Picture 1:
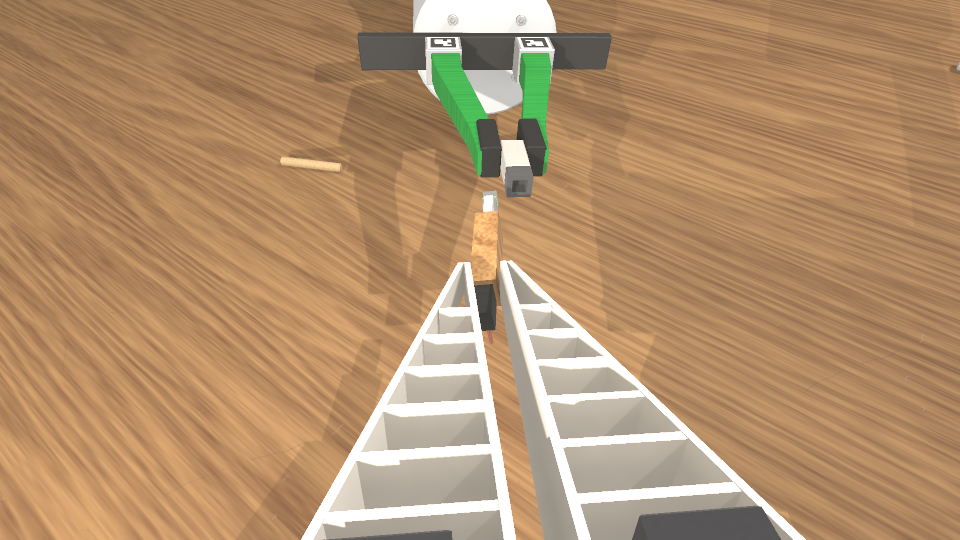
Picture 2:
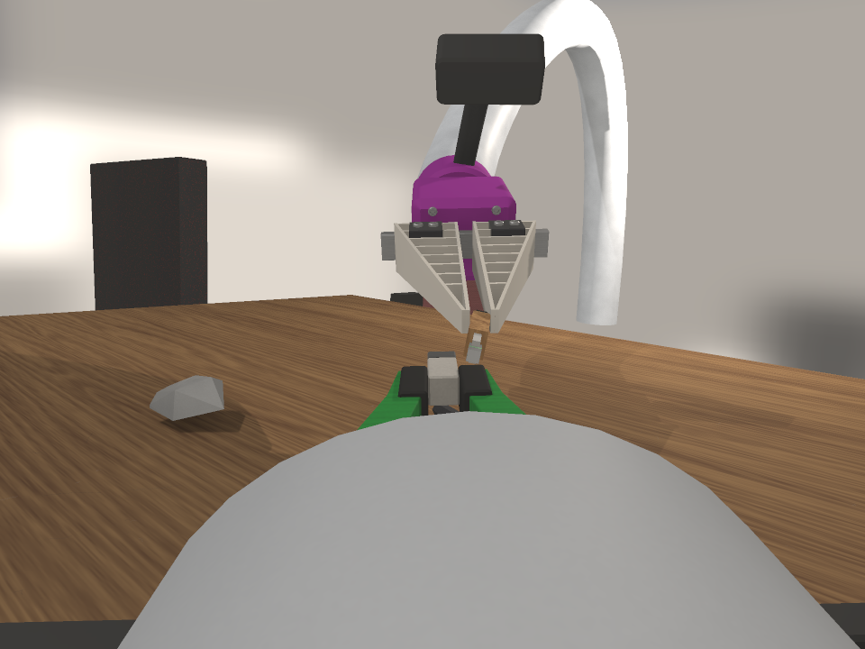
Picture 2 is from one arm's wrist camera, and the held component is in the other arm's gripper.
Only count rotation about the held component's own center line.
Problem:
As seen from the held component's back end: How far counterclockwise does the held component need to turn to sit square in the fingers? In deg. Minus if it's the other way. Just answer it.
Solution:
-12

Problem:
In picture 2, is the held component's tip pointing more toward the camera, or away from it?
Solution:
Toward

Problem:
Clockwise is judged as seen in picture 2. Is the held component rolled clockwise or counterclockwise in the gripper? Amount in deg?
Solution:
Clockwise, 12°

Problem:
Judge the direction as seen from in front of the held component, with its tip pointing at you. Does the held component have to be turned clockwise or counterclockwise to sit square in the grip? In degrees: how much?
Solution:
Counterclockwise, 12°

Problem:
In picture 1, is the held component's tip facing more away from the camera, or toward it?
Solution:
Away

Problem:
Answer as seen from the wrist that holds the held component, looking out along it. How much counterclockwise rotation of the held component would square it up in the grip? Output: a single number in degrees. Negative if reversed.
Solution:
-12
